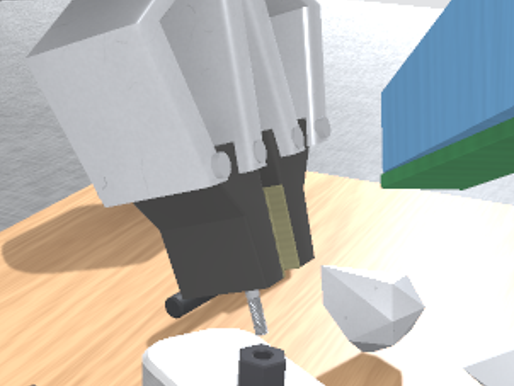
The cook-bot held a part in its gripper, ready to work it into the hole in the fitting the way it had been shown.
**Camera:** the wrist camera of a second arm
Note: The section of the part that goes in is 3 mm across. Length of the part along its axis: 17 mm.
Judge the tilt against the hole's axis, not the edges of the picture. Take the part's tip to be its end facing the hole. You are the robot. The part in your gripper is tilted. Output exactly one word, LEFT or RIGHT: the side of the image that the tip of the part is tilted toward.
RIGHT
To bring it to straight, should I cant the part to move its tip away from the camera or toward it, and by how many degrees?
Tip away from the camera, 12°
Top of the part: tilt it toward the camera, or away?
Toward
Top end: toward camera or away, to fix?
toward
